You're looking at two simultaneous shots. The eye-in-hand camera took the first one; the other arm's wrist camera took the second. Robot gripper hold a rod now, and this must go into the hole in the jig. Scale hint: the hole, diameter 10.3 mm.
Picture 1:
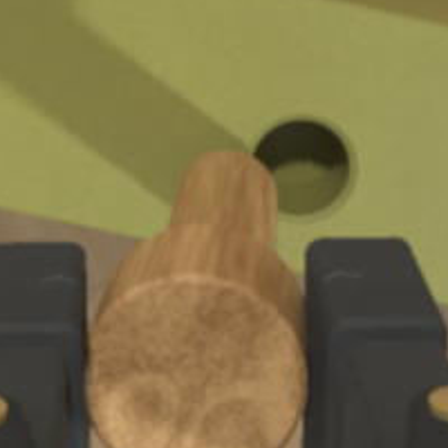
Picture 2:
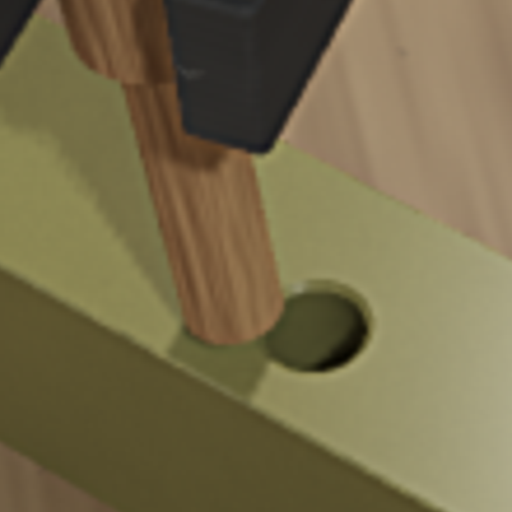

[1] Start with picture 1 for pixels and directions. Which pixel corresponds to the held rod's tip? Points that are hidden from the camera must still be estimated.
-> (227, 198)

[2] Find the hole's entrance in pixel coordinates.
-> (300, 170)

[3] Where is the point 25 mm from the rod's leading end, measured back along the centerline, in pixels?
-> (213, 271)

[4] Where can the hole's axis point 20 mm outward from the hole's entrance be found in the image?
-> (314, 229)

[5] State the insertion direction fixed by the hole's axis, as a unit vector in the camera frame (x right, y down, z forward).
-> [0.02, -0.30, 0.95]

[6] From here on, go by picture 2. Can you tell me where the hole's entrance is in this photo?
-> (314, 326)

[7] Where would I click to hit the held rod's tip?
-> (233, 305)

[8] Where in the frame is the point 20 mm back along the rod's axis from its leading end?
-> (199, 166)

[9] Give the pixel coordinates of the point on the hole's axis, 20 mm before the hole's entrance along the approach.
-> (297, 198)

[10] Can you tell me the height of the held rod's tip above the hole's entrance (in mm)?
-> 3

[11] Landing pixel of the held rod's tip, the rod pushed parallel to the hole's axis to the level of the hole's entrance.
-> (235, 322)

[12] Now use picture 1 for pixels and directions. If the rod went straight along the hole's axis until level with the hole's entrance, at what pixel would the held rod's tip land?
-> (226, 190)

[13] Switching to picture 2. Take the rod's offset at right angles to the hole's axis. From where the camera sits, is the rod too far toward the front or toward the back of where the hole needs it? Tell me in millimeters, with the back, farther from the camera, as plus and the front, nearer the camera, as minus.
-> +2 mm

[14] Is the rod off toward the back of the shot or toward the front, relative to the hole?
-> Toward the back

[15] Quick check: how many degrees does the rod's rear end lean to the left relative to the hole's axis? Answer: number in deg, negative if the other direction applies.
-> 3

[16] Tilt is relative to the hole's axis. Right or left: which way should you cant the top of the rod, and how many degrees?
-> Right, 3 degrees

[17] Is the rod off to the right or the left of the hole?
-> It's off to the left.

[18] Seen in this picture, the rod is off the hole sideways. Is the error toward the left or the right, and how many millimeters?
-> Toward the left, 8 mm

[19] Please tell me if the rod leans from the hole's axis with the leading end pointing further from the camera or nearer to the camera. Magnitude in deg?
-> 4° nearer

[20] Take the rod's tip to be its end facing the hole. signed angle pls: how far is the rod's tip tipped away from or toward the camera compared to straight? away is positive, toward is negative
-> -4°
